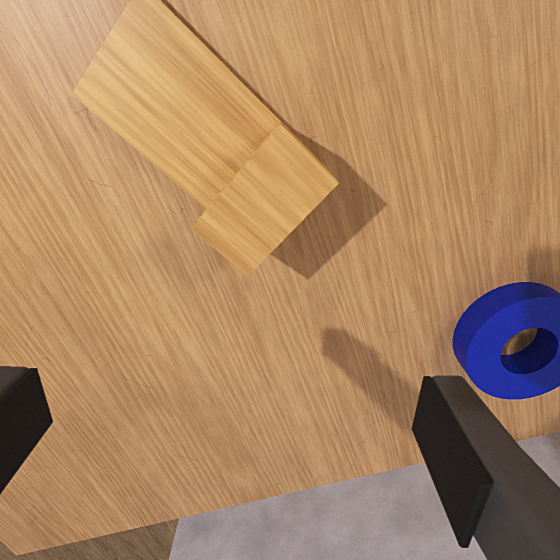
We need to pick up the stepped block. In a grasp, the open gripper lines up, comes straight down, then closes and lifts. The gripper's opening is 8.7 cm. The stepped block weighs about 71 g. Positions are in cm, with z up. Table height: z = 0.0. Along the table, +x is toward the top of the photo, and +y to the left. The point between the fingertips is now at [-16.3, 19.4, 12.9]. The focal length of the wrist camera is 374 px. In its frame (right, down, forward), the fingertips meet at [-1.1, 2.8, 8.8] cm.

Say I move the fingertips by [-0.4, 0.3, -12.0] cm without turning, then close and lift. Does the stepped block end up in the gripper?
No.

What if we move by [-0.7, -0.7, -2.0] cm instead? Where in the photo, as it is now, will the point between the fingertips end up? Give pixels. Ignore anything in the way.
[265, 368]

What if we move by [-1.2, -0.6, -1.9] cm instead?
[262, 385]

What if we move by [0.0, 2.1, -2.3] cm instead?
[170, 342]

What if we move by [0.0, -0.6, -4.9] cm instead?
[265, 302]

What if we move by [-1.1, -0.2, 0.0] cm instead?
[242, 433]

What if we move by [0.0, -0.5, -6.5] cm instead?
[265, 282]

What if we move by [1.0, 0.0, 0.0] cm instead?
[229, 363]
